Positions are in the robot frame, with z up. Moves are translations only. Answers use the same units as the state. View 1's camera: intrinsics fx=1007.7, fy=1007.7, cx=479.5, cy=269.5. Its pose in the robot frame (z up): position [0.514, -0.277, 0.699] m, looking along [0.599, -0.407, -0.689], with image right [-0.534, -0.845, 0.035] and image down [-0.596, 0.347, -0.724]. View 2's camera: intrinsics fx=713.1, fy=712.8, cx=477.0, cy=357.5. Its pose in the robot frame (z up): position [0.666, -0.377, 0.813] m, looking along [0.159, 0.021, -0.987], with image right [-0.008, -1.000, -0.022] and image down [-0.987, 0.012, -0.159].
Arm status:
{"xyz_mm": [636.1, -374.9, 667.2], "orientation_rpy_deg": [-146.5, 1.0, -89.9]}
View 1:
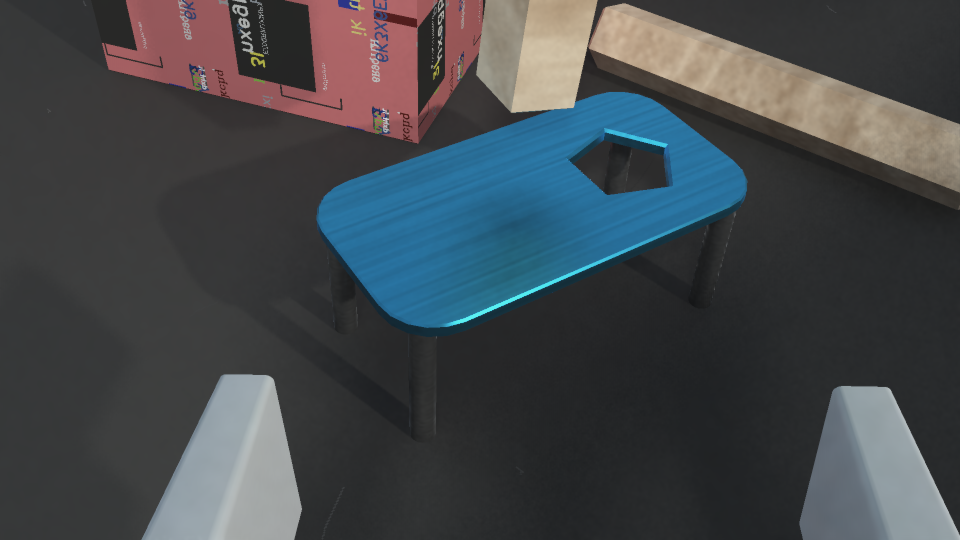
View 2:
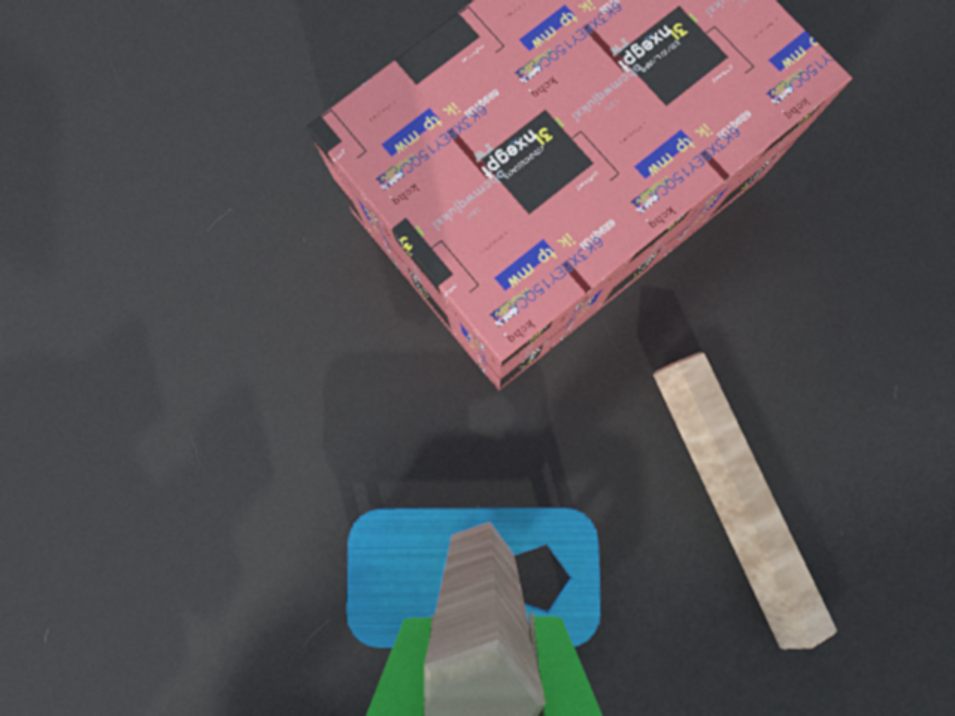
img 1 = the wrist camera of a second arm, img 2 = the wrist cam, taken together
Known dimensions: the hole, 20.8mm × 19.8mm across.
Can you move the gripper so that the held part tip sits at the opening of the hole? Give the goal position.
[626.6, -392.7, 649.1]
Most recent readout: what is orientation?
[-146.5, 1.0, -89.9]
